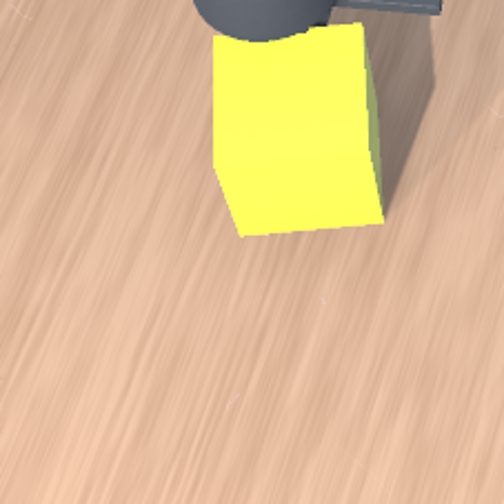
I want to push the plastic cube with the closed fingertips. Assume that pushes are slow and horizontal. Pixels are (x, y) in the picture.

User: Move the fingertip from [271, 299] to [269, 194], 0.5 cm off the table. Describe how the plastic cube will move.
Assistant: It slides, and turns clockwise by about 10° (seen from above).
